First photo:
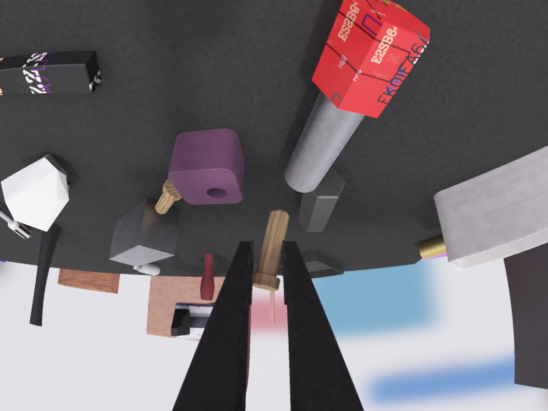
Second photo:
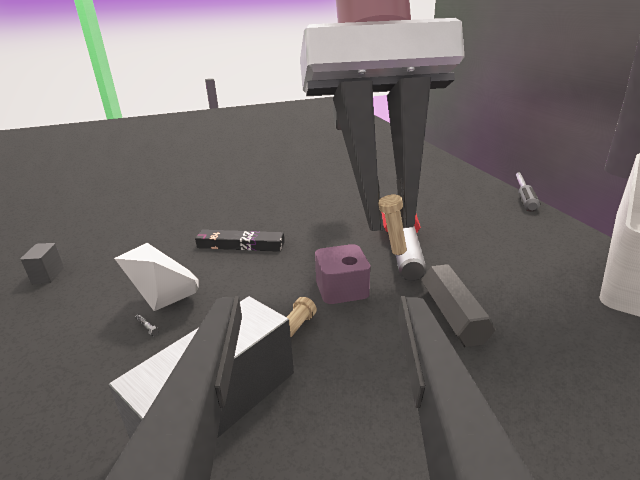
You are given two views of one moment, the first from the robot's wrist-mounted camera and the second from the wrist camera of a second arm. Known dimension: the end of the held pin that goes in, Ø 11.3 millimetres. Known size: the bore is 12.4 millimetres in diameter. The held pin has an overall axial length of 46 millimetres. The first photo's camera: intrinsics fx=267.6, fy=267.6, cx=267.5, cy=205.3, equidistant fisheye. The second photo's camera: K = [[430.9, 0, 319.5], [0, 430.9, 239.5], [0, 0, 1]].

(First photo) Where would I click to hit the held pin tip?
(280, 212)

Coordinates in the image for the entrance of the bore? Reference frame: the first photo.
(217, 193)

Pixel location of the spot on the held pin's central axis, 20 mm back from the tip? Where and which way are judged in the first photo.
(273, 243)

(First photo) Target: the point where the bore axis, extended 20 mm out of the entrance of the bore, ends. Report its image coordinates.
(214, 224)

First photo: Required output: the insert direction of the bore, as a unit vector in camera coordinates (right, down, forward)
[0.00, -0.90, 0.43]

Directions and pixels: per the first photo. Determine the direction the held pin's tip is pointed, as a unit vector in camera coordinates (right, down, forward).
[0.22, -0.88, 0.42]

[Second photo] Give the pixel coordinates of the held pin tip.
(399, 252)

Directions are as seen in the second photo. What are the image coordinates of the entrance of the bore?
(349, 260)

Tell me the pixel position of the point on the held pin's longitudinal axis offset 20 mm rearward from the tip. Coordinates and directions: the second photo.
(395, 230)

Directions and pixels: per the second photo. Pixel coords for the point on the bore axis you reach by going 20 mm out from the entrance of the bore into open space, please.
(349, 238)

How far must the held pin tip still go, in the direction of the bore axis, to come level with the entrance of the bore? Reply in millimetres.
8.4 mm

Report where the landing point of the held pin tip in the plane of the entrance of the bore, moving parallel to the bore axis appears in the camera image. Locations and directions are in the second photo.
(399, 261)

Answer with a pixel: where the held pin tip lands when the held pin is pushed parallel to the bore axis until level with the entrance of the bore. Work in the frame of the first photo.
(280, 199)

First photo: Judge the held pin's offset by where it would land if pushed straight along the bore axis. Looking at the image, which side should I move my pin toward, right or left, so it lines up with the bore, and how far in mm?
Left, 37.8 mm

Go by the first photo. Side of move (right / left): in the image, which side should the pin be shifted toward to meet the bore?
Left

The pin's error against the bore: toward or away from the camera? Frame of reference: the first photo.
Away

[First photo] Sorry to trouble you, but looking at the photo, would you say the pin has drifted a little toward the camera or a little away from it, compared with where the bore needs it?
away

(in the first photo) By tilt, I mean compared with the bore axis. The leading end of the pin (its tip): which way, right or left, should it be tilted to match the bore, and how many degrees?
Left, 13°

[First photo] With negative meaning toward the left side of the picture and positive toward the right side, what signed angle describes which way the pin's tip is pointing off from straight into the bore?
+13°
